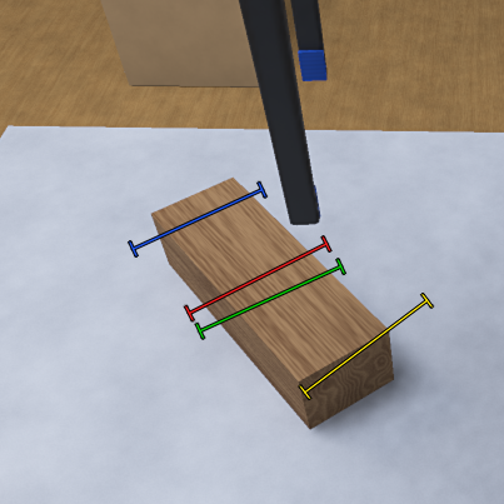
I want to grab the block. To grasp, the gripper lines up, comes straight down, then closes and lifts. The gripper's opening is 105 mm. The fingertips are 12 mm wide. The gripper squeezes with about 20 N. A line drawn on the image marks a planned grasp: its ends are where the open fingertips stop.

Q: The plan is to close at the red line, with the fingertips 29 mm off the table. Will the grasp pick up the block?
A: Yes.
